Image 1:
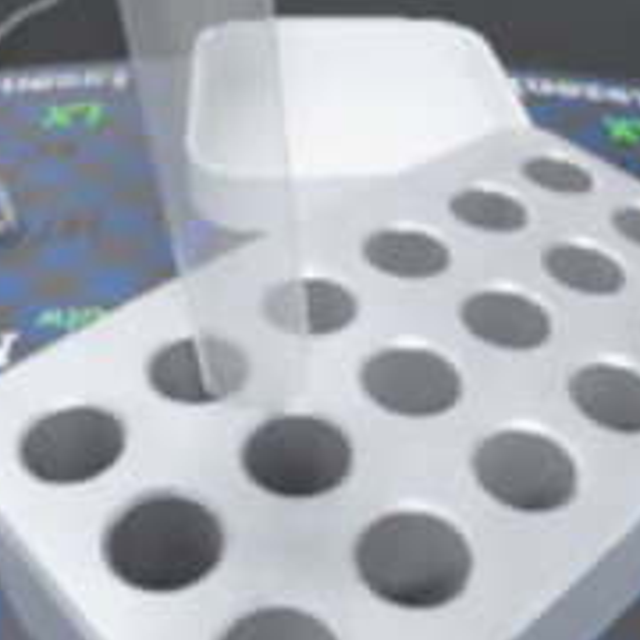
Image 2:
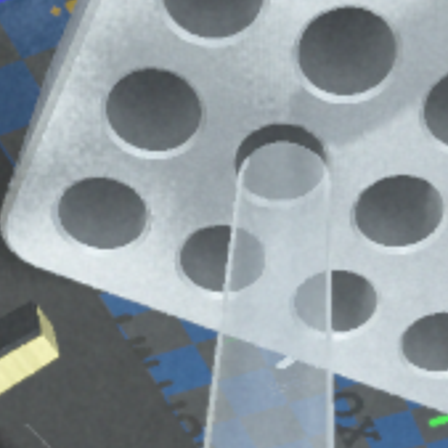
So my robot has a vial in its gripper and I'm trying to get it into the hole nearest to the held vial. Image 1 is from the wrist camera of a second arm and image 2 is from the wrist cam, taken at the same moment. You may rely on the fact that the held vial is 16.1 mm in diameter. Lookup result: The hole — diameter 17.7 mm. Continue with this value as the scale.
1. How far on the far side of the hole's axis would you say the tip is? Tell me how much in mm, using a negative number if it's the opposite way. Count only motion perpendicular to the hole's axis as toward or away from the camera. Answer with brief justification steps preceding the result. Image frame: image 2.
Image 2: tip at x=283, y=179, hole at x=280, y=166
Image 1: tip at x=258, y=374, hole at x=297, y=450
Let g be the gap along the axis, d the offset away from image 2's camera, and s the offset to the right in image 2
s ≈ 0.5 mm
In image 2 it looks 2.3 mm out along the axis: 0.55 g + 0.83 d = 2.3
In image 1 it looks 11.3 mm out along the axis: 0.66 g - 0.26 d + 0.71 s = 11.3
Solving: g = 14.0 mm, d = -6.5 mm
So: -6.5
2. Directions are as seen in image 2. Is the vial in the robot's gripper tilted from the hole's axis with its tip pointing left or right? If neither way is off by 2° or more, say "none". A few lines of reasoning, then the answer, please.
Tip at x=283, y=179
50 mm back along its center line: x=273, y=362
If it were straight, that would be at x=291, y=383
The difference has a component of 16.8 px left
At about 7.28 px/mm, that's 16.8 / 7.28 = 2.3 mm
Its rear end leans asin(2.3 / 50) = 3° that way, so its tip points right
So: right
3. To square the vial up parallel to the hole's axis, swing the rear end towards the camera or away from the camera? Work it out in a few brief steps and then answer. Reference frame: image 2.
If it were straight, the vial would be seen about 34° from end-on
It's seen about 30° from end-on
Its rear end leans 34 - 30 = 4° towards the camera, so its tip points away from the camera
So: away
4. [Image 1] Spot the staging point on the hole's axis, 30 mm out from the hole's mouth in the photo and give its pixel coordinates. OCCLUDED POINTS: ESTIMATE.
x=299, y=305
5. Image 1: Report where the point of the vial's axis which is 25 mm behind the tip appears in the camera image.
x=236, y=241
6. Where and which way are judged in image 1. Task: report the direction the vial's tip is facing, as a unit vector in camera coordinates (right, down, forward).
[0.10, 0.57, 0.82]
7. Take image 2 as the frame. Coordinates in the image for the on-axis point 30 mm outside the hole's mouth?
x=284, y=265
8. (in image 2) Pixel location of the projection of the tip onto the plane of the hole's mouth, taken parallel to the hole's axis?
x=282, y=137
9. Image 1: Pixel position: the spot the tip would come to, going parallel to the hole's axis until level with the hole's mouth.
x=260, y=436
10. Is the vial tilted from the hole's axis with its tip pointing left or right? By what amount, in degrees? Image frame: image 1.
5° right
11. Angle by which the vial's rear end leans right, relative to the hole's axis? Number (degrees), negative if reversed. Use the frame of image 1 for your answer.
-5
